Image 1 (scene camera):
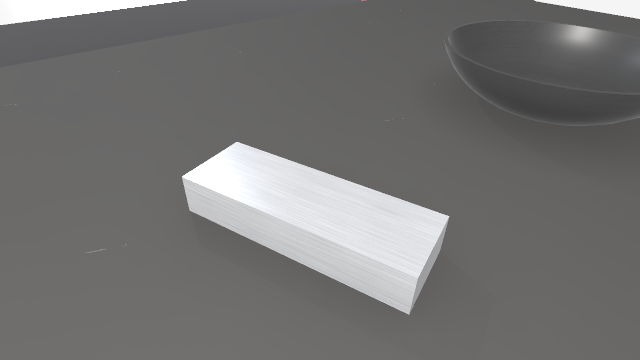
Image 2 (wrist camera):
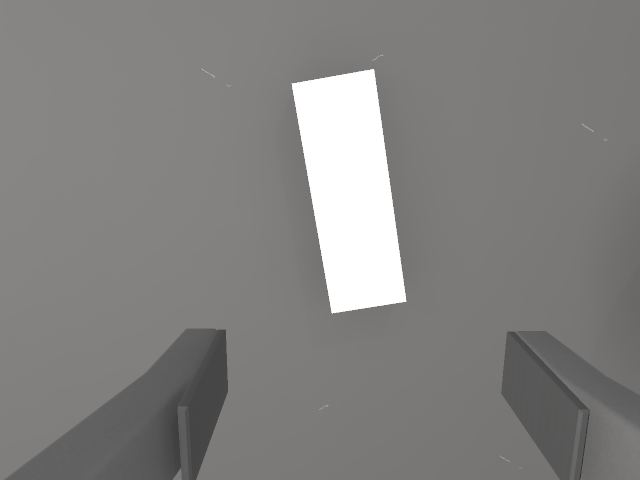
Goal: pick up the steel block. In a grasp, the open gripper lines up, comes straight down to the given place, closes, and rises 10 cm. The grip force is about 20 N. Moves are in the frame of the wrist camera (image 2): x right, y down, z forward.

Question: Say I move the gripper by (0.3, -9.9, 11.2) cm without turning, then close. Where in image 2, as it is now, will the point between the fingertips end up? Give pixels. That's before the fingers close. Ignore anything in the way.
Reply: (349, 81)

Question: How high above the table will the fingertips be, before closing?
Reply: 1.4 cm

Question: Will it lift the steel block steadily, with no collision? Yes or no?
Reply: No

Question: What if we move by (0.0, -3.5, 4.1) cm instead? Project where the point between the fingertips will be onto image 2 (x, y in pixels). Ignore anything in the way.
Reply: (352, 215)

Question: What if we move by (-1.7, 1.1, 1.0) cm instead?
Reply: (292, 397)

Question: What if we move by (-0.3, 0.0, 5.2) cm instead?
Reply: (342, 322)

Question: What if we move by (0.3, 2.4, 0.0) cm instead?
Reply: (377, 469)
